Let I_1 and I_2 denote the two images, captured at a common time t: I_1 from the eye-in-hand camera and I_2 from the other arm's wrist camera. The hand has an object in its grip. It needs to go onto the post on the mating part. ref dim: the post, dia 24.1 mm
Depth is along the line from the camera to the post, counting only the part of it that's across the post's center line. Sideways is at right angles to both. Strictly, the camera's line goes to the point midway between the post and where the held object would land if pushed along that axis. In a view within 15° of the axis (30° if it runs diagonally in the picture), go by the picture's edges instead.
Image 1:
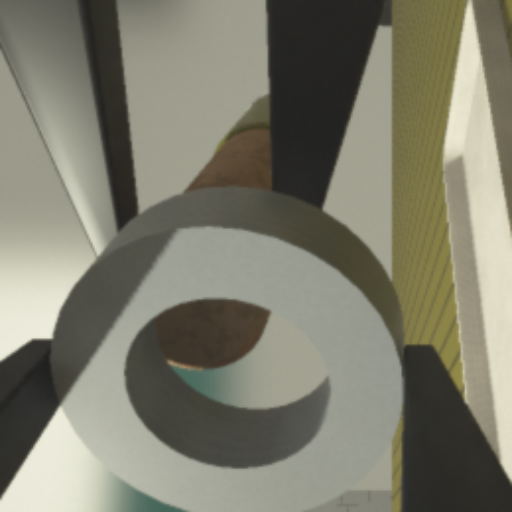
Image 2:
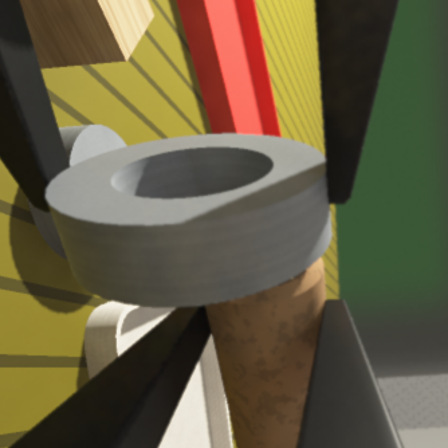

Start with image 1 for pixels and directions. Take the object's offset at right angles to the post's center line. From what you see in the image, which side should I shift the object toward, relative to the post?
The left
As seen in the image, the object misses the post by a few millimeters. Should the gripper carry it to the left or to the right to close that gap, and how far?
To the left, 9.6 mm
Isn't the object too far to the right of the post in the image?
Yes
